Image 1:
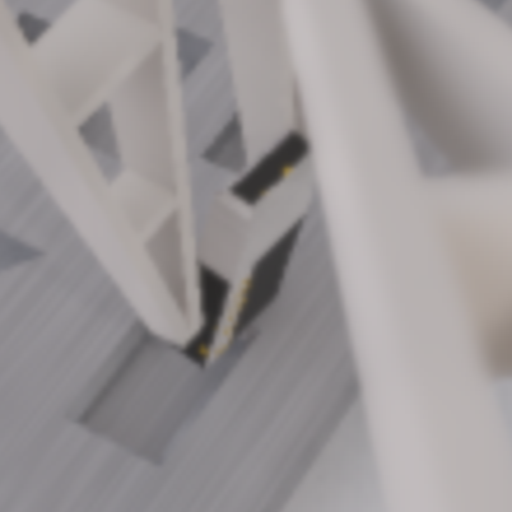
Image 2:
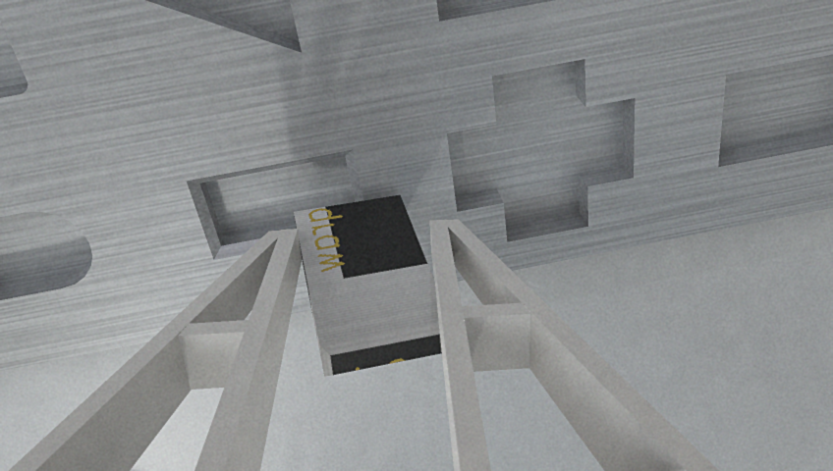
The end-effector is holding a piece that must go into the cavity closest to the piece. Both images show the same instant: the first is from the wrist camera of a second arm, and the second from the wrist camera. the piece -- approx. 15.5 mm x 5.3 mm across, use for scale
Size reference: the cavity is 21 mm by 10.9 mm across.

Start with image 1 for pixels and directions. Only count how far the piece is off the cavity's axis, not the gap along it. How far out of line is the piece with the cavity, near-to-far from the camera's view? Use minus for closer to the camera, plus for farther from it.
+7 mm

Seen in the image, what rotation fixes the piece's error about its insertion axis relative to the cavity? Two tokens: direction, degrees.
anticlockwise 5.5

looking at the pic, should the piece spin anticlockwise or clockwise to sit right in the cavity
anticlockwise

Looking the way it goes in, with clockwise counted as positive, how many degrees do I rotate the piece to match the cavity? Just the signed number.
-5.5

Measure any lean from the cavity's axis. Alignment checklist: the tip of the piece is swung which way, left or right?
left

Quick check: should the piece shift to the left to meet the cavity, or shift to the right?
It should shift to the left.

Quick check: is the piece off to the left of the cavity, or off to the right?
It's off to the right.

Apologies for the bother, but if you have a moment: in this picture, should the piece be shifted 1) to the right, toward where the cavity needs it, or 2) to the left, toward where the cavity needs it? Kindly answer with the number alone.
2
